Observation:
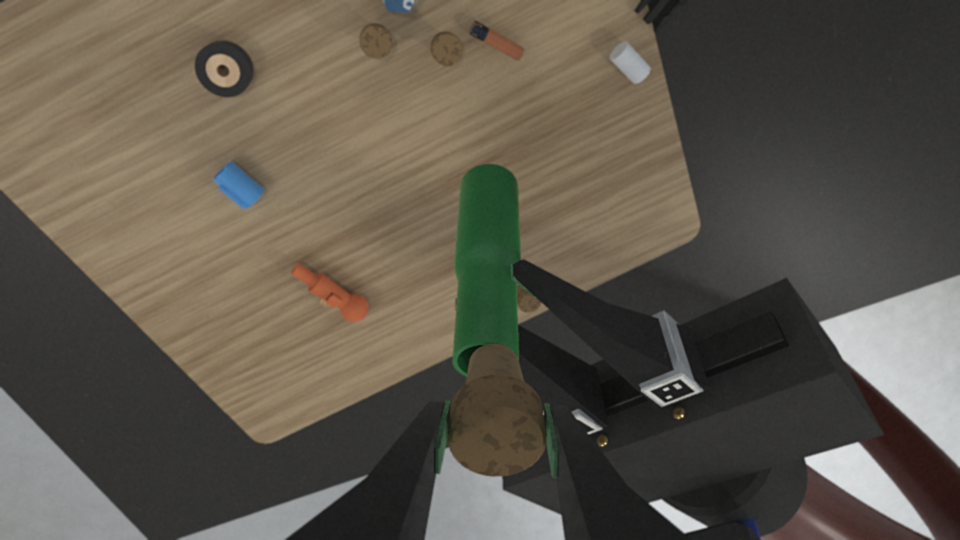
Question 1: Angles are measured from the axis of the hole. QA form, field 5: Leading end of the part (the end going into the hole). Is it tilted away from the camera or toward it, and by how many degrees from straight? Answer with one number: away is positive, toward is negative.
20°
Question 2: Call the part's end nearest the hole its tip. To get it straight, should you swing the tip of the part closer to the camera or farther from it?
closer
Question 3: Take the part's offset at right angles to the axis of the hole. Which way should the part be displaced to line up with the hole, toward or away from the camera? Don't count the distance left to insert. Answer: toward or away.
away
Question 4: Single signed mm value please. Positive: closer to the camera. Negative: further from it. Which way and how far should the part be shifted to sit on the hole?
-5
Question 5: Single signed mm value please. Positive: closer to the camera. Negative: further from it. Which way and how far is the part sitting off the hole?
5
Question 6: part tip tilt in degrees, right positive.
-2
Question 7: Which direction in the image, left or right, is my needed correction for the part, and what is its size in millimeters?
Left, 2 mm
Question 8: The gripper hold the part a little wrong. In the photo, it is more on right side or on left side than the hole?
Right side
